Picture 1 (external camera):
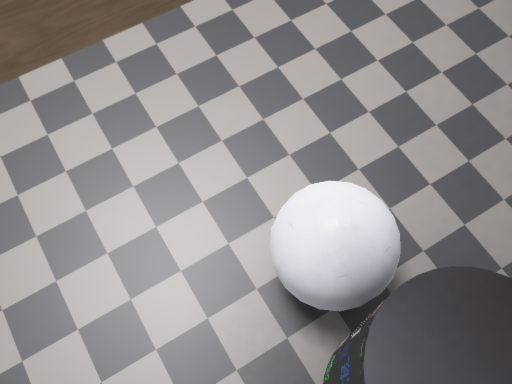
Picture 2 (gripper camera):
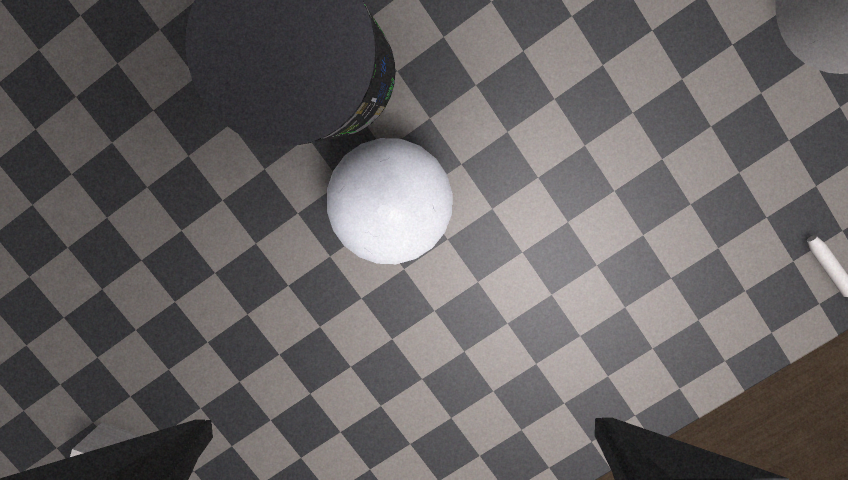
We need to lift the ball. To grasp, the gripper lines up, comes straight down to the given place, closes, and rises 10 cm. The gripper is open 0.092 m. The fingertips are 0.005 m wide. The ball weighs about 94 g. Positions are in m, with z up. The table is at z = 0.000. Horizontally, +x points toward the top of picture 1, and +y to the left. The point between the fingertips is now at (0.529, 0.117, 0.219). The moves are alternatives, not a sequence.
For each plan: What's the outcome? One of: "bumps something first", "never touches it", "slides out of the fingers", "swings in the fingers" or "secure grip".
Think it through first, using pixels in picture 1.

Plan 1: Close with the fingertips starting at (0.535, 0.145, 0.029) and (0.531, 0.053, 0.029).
Open fingertips: (249, 185) and (414, 192)
Their height above the table: 0.029 m
Way in: clear.
The fingers overlap it by 0.012 m from their tips.
They meet a corner or a slope.
That's too steep for friction to hold.
Answer: slides out of the fingers

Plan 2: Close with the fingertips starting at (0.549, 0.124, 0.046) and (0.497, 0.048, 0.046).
Open fingertips: (289, 148) and (445, 238)
Their height above the table: 0.046 m
Way in: clear.
The fingers overlap it by 0.008 m from their tips.
They meet a corner or a slope.
That's too steep for friction to hold.
Answer: slides out of the fingers
